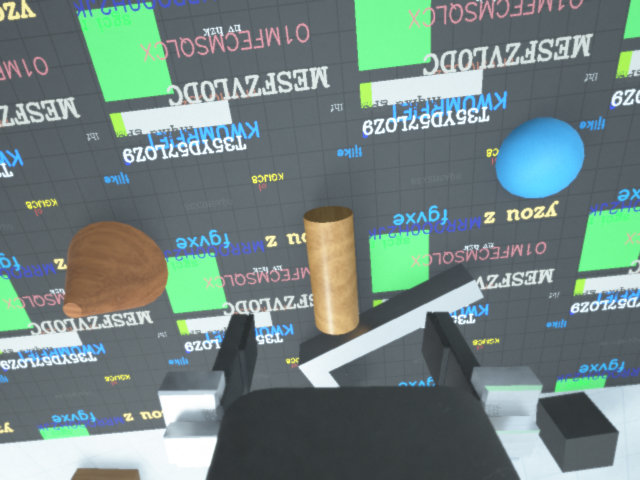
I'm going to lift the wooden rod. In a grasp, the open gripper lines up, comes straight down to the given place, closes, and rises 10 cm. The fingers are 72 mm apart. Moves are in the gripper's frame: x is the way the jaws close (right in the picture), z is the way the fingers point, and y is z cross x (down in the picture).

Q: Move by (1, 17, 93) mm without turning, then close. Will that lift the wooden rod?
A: Yes

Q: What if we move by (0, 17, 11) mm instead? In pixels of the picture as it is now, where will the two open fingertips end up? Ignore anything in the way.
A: (262, 349) and (413, 347)

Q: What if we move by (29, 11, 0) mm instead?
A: (323, 352) and (485, 350)

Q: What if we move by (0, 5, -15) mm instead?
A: (251, 369) and (432, 366)

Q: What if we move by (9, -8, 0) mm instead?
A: (275, 319) and (446, 316)

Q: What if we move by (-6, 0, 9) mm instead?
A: (245, 320) and (403, 318)

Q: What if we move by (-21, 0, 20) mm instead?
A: (217, 307) and (367, 305)

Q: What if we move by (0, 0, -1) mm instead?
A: (255, 334) and (423, 332)

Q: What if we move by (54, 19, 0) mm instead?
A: (379, 367) and (537, 364)
